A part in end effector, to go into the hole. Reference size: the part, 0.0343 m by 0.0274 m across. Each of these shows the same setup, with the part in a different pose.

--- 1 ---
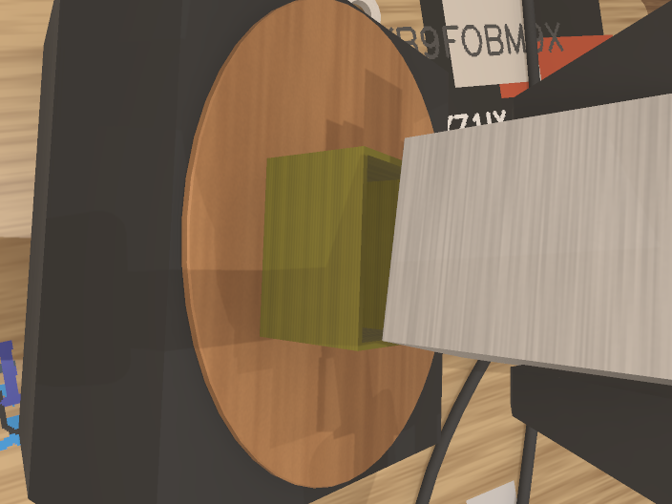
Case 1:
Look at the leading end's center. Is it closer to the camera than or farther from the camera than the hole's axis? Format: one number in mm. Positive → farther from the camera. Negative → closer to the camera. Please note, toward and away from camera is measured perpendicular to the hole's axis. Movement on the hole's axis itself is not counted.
-12
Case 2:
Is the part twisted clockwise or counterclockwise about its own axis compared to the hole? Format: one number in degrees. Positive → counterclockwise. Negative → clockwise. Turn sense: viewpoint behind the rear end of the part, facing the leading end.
-9.2

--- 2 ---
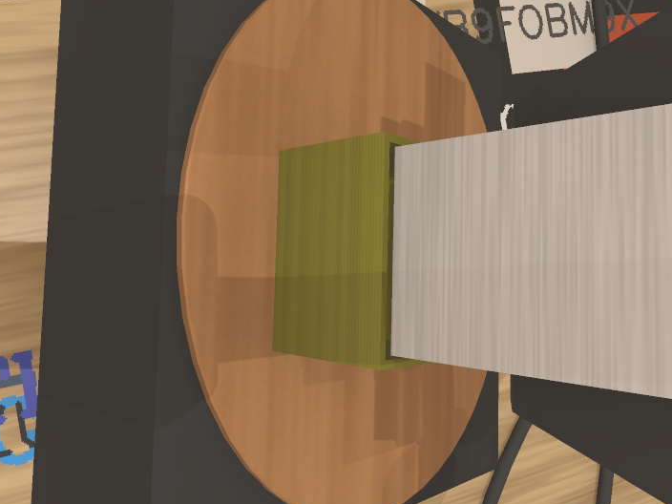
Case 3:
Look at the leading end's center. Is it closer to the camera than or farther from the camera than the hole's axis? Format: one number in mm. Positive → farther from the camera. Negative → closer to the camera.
0
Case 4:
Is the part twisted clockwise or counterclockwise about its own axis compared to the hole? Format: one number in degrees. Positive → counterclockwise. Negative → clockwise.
0.0

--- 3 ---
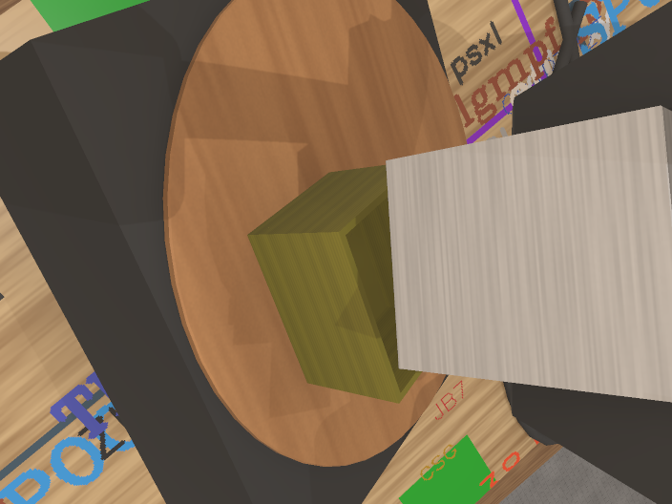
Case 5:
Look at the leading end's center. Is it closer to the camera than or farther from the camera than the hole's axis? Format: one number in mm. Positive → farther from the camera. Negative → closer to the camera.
-10
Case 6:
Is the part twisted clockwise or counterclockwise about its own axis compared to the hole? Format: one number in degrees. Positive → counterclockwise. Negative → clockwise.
-28.6

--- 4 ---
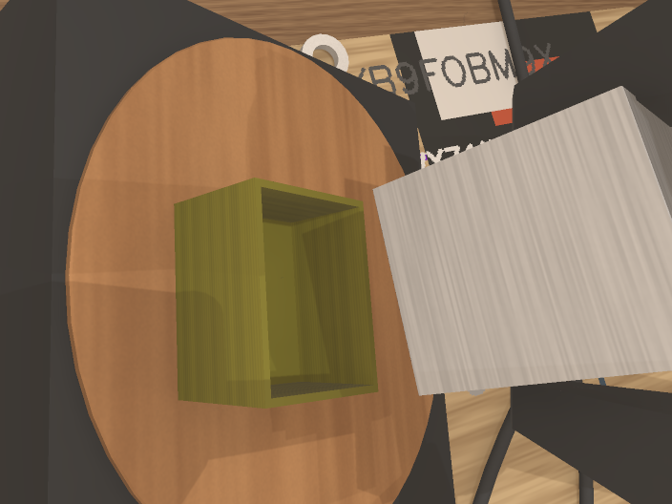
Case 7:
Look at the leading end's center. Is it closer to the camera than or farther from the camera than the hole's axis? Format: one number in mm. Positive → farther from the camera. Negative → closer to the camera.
12
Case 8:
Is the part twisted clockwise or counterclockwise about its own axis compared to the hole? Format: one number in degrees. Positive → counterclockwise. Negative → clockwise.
1.1

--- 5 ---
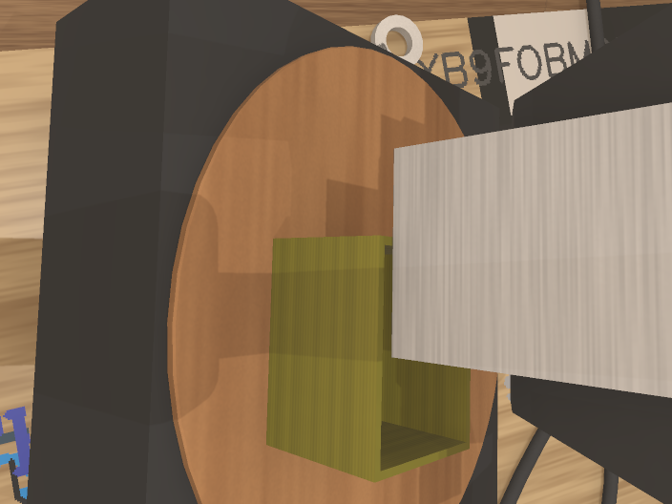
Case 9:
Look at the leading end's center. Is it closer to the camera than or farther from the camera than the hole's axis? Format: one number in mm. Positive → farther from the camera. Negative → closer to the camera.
0
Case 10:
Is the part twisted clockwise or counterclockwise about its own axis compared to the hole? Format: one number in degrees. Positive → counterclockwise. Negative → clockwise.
0.2

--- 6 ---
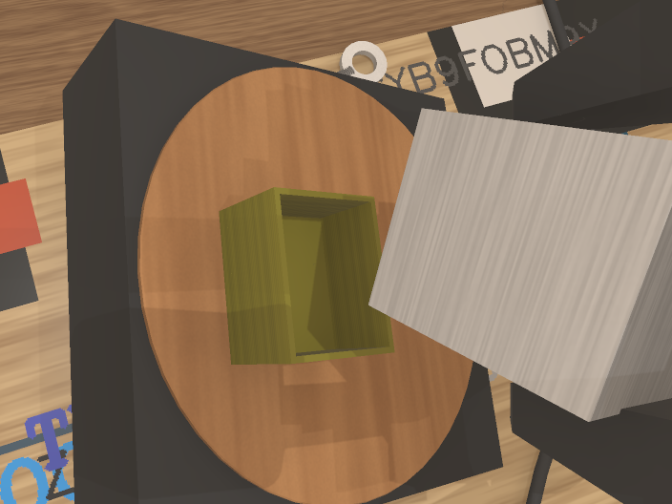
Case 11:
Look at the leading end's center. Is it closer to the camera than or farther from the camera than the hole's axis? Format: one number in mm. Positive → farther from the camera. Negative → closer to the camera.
-3
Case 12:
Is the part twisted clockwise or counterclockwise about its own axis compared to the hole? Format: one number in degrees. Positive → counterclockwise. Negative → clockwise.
-1.2

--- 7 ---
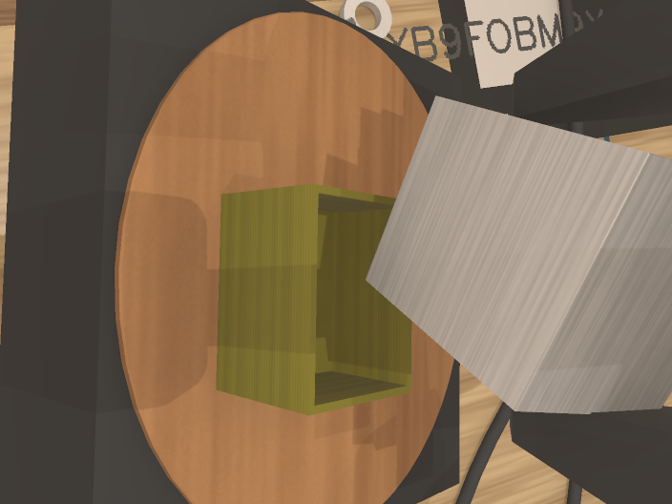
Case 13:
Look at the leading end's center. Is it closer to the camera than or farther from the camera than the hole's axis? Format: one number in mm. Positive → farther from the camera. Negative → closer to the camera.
11
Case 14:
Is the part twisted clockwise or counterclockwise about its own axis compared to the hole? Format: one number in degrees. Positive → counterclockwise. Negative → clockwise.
-1.0

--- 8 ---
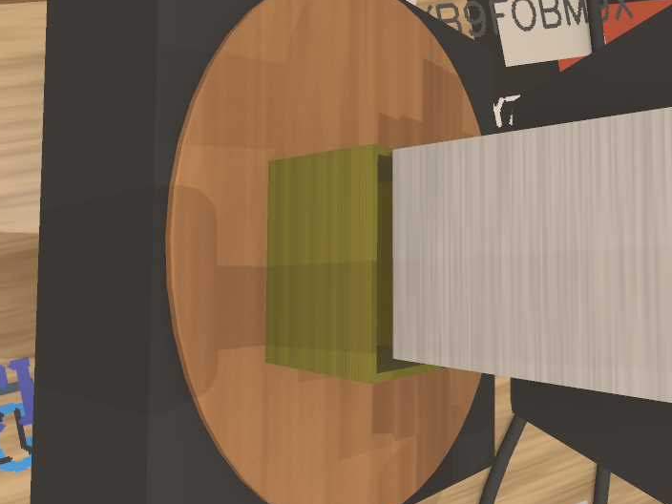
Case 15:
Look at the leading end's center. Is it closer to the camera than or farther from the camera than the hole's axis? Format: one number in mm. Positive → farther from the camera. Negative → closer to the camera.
1
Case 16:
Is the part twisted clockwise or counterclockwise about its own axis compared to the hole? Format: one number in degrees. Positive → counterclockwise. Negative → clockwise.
0.6
